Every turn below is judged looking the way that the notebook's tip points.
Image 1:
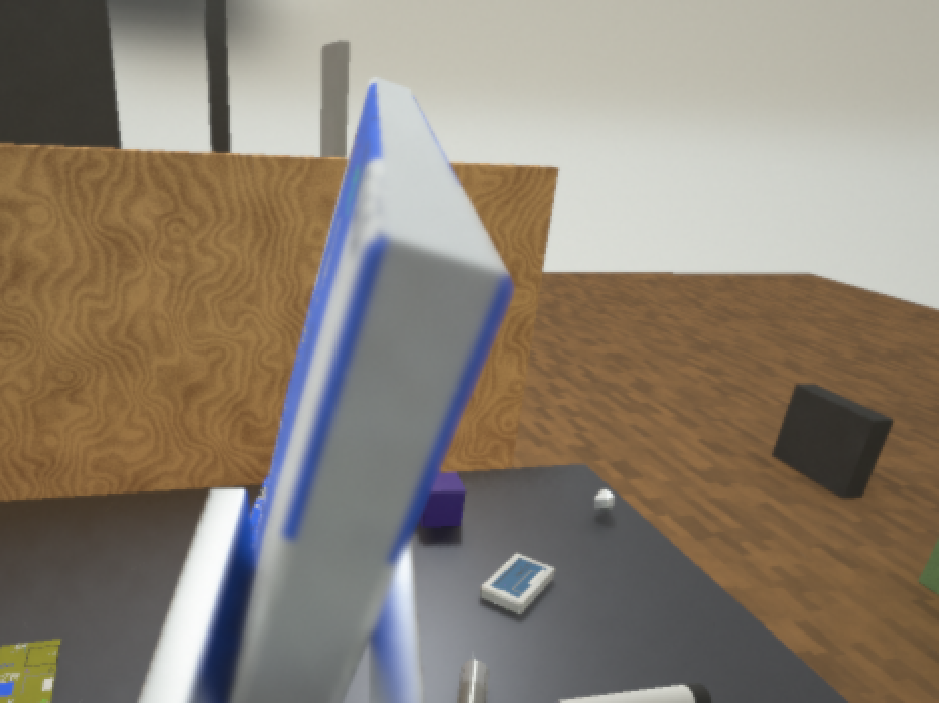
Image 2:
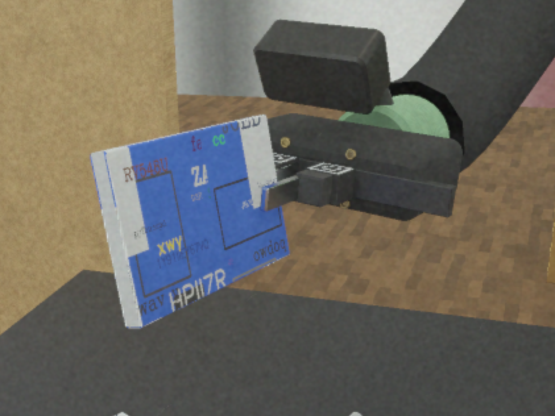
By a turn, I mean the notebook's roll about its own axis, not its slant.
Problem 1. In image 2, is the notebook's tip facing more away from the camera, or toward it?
toward

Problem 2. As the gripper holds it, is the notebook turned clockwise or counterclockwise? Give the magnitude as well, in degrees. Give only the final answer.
clockwise, 17 deg
